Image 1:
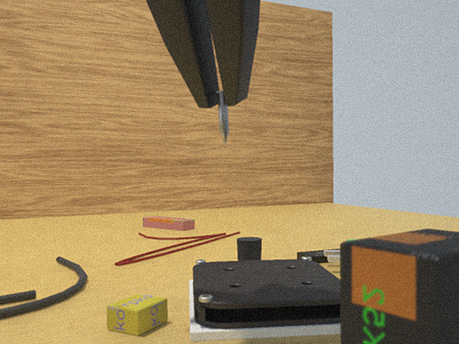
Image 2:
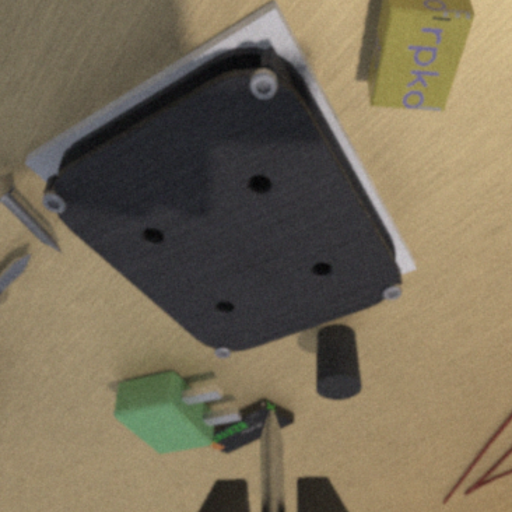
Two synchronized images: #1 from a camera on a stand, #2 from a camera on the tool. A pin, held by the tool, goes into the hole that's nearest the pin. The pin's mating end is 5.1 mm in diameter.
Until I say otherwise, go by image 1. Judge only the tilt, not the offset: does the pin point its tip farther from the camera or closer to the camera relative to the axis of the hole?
Farther

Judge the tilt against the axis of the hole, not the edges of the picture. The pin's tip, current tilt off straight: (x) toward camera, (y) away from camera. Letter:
y

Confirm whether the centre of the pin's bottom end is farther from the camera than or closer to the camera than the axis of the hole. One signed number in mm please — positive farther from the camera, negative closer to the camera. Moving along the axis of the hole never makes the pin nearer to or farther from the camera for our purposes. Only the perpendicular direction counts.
0

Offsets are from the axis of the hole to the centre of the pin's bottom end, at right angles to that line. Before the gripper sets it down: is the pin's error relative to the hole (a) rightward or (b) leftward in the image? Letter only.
b

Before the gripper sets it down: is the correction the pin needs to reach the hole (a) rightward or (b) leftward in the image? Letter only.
a

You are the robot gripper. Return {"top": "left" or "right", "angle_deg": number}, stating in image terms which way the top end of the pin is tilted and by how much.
{"top": "left", "angle_deg": 2.8}
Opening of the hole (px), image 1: (235, 285)
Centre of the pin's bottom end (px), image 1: (225, 145)
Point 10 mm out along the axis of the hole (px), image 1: (235, 267)
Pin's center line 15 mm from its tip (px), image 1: (223, 117)
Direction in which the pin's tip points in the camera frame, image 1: [0.06, 1.00, 0.05]
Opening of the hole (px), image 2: (259, 185)
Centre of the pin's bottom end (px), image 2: (271, 410)
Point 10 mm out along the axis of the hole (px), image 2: (259, 210)
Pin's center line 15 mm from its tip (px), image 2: (272, 470)
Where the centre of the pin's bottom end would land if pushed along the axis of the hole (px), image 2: (274, 180)
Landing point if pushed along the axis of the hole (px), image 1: (226, 285)
